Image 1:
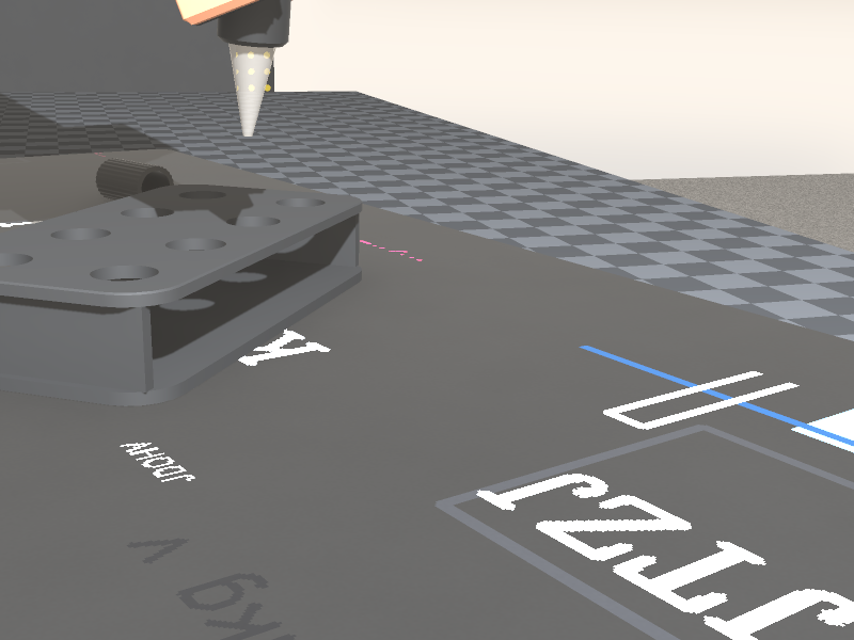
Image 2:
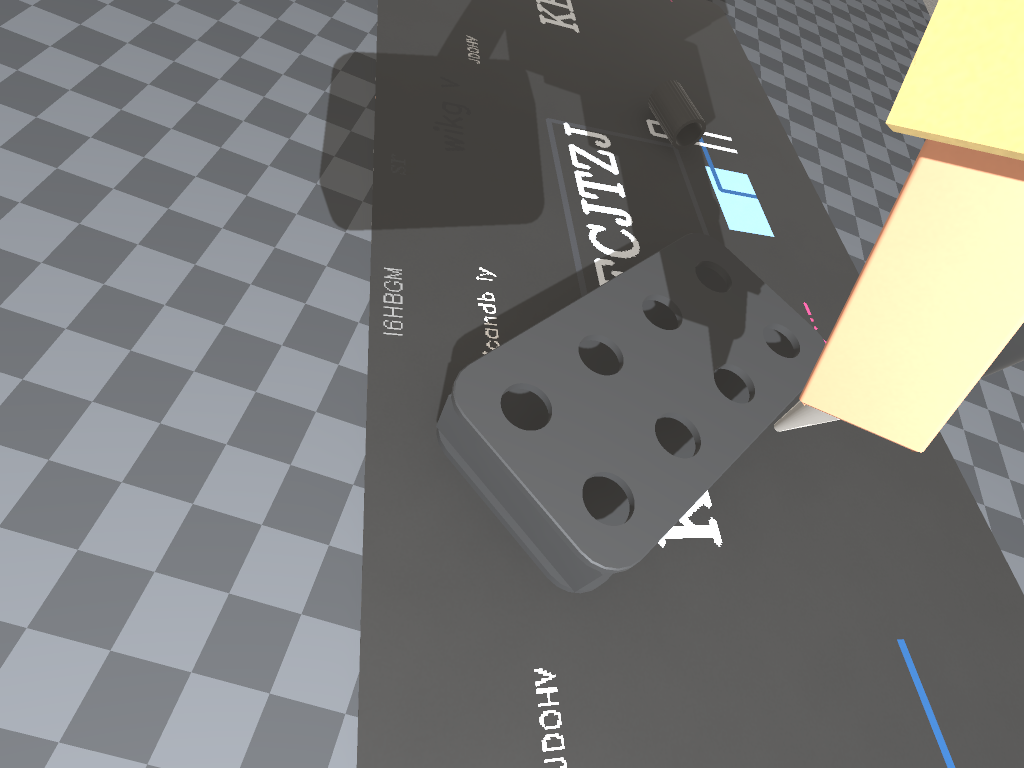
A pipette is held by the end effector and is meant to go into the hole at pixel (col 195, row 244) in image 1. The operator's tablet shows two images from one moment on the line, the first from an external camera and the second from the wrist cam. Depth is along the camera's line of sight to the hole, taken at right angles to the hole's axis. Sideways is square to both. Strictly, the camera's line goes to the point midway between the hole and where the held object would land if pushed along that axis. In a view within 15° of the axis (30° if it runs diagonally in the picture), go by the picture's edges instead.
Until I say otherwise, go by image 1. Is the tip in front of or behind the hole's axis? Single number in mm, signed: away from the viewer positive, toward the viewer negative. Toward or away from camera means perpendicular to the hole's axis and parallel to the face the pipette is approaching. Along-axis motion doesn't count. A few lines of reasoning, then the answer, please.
Image 1: tip at (247, 135), hole at (195, 244)
Image 2: tip at (777, 427), hole at (678, 434)
Let g be the gap along the axis, d the offset away from image 1's camera, and s the offset to the right in image 1
s ≈ 12.1 mm
In image 1 it looks 23.5 mm out along the axis: 0.98 g + 0.21 d = 23.5
In image 2 it looks 17.7 mm out along the axis: 0.67 g + 0.65 d + 0.35 s = 17.7
Solving: g = 25.1 mm, d = -5.1 mm
=> -5.1
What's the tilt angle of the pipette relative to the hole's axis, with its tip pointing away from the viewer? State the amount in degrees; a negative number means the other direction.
5
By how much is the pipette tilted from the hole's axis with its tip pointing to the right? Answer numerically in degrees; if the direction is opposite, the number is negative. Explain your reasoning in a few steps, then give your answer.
Tip at (247, 135)
20 mm back along its center line: (252, 42)
If it were straight, that would be at (245, 41)
The difference has a component of 6.8 px to the right
At about 4.74 px/mm, that's 6.8 / 4.74 = 1.4 mm
Its back end leans asin(1.4 / 20) = 4° that way, so its tip points to the left
=> -4
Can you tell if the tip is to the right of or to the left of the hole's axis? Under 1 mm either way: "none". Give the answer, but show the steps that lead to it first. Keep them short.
Tip at (247, 135), hole at (195, 244)
Gap along the axis ≈ 25.3 mm
Pushed straight in, it lands at (250, 248)
Its miss has a component of 54.2 px to the right
Scale that way ≈ 4.48 px/mm
Offset = 54.2 / 4.48 = 12.1 mm
=> Right
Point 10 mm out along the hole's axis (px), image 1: (194, 200)
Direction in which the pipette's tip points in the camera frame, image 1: [-0.11, 0.93, 0.35]
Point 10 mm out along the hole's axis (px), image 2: (698, 417)
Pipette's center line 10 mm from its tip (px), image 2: (810, 411)
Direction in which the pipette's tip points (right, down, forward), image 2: [-0.32, 0.41, 0.85]
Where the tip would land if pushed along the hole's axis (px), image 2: (715, 471)
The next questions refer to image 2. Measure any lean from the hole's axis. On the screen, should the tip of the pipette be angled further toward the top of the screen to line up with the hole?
No
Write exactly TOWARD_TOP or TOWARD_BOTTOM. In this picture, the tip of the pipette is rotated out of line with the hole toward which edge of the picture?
TOWARD_TOP
